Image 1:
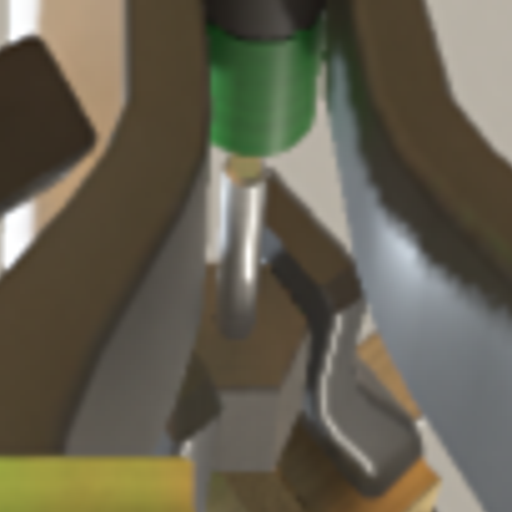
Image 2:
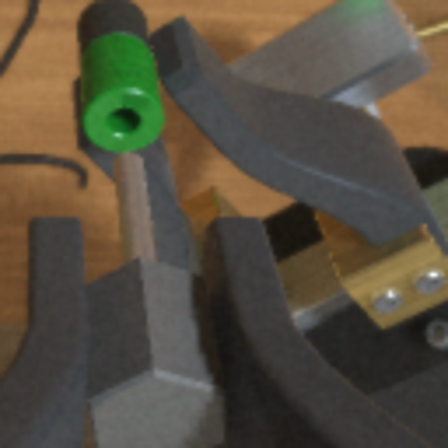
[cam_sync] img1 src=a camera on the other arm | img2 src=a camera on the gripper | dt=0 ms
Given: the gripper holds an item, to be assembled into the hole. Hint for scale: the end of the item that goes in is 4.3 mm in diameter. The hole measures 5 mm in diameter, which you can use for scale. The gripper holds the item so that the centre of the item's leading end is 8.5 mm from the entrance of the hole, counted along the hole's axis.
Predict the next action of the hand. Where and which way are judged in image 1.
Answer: It's lined up and straight, so slide it straight in.
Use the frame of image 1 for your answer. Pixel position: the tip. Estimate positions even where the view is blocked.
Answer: (245, 164)
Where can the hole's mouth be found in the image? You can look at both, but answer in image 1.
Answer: (250, 104)
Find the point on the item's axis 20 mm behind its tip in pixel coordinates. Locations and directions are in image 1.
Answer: (236, 290)
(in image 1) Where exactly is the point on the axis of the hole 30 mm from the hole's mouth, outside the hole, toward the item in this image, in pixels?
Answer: (236, 299)
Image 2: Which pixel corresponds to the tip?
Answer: (127, 160)
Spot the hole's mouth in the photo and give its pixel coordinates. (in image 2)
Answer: (123, 122)
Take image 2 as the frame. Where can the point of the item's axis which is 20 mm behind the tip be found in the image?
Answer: (140, 269)
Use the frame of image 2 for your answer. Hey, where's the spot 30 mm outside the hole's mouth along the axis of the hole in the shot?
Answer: (141, 278)
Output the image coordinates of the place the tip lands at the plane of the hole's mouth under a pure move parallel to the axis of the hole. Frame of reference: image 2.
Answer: (123, 122)
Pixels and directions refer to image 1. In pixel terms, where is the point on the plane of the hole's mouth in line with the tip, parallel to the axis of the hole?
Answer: (250, 104)
